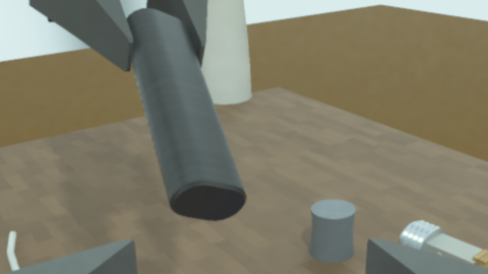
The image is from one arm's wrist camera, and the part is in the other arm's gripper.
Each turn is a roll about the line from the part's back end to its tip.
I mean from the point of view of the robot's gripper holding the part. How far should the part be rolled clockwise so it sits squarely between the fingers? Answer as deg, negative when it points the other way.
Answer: 16.9

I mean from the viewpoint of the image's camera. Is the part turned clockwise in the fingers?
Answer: Yes
